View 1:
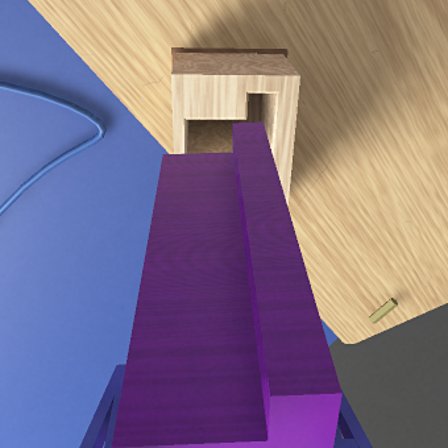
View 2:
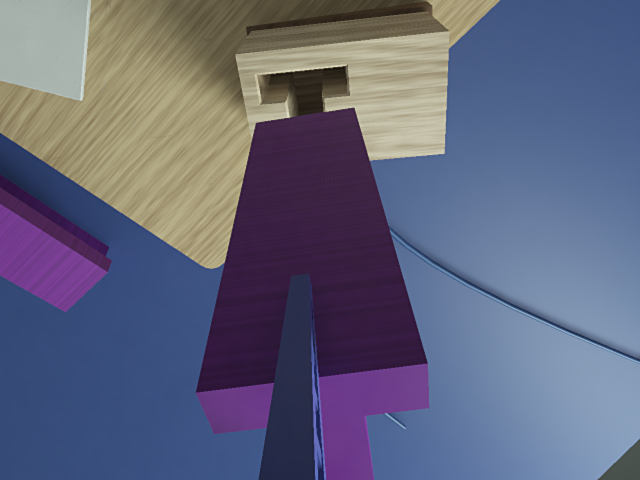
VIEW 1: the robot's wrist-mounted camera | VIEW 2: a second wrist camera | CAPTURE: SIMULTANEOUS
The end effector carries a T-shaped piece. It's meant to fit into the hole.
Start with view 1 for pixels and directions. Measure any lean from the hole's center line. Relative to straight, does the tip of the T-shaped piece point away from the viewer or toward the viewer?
toward
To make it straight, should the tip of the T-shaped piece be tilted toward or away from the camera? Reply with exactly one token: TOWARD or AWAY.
AWAY
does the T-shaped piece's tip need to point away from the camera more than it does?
yes
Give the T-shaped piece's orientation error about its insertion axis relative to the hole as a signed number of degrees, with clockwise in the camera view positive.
-2°
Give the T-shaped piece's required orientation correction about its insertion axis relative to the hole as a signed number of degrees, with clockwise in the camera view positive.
2°
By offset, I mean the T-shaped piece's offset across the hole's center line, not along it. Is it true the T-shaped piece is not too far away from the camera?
No
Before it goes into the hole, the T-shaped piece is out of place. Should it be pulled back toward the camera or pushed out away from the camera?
Pulled back
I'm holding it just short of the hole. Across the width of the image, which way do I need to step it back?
To the right.
